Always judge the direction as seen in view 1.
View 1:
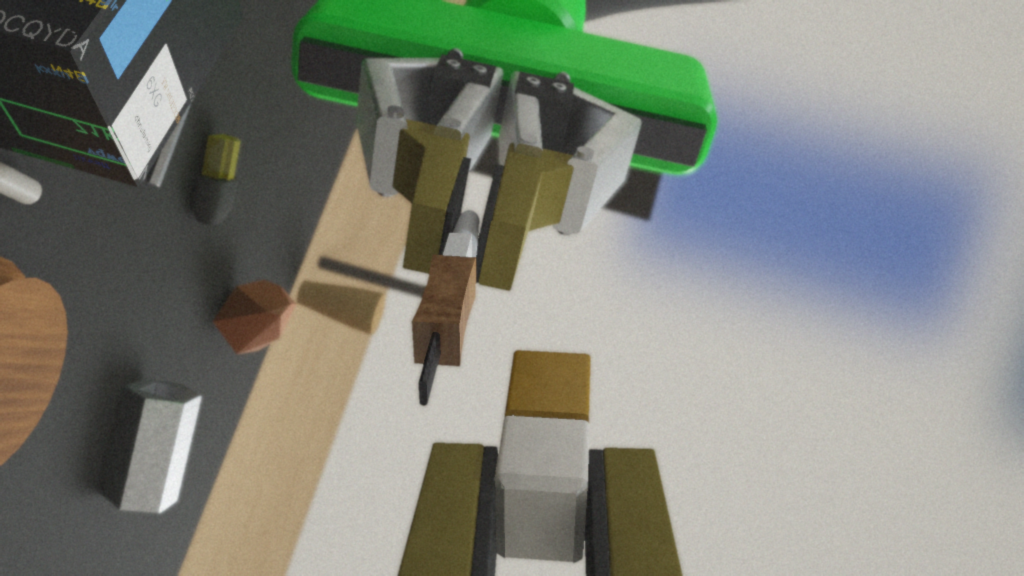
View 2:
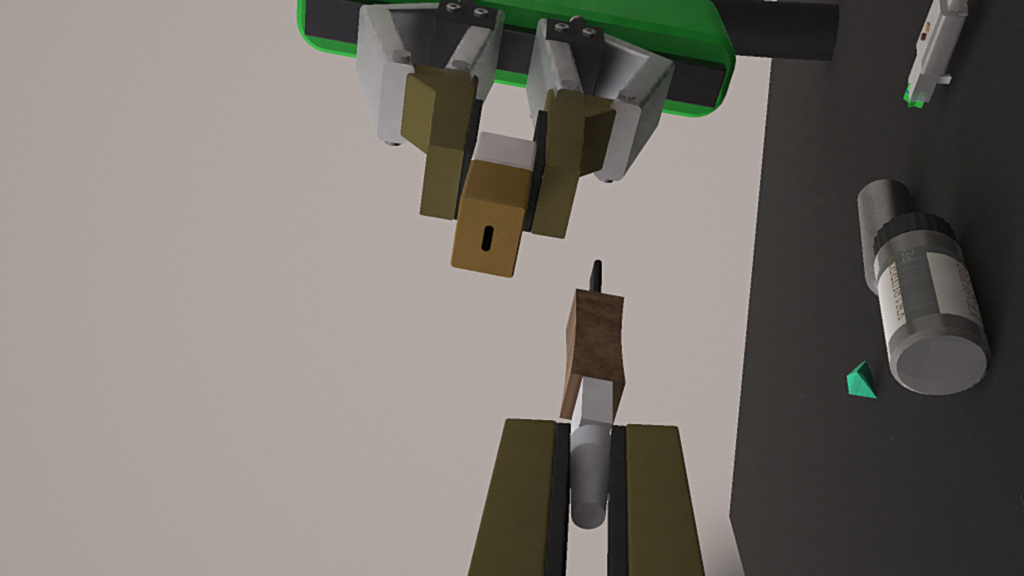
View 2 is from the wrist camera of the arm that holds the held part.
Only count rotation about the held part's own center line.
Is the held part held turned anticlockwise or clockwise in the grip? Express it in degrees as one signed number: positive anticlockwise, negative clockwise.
10

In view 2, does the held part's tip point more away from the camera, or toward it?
Away

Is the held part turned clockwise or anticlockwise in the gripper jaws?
Anticlockwise
